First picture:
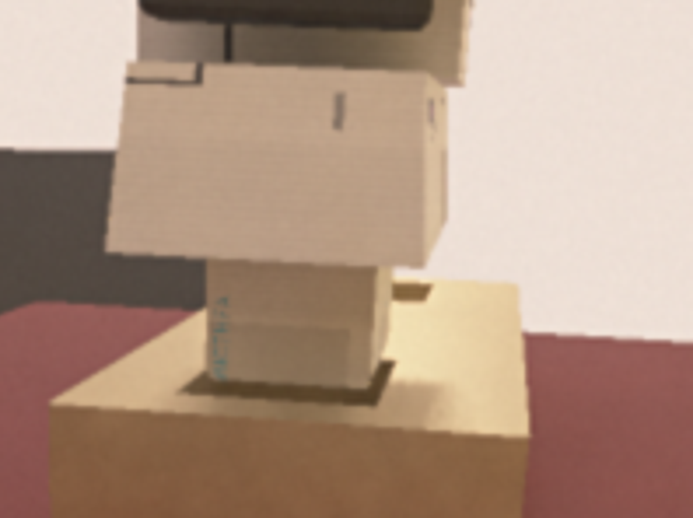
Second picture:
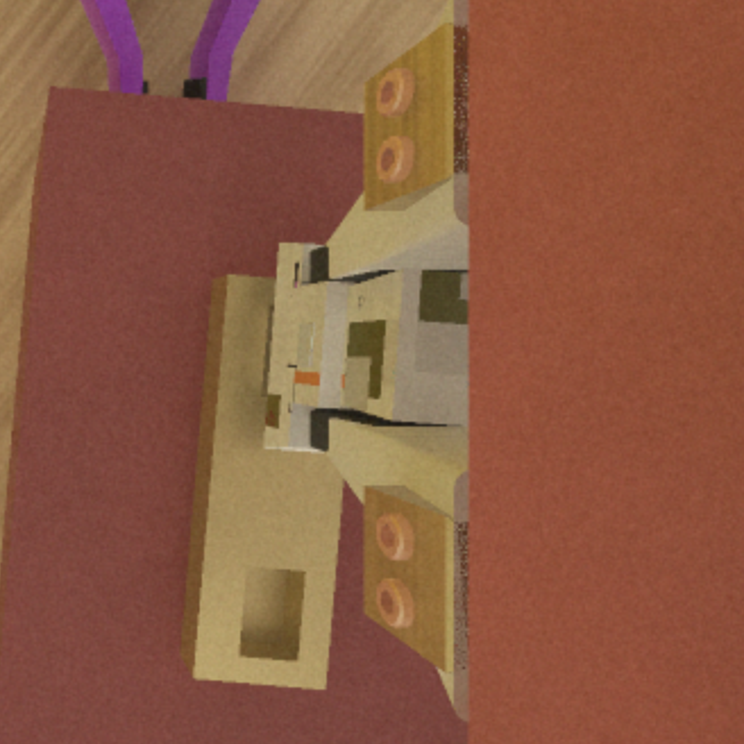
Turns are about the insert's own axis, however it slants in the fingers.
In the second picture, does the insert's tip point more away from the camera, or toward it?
away
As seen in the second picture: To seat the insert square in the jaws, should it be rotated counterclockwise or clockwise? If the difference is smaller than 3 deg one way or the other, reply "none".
counterclockwise
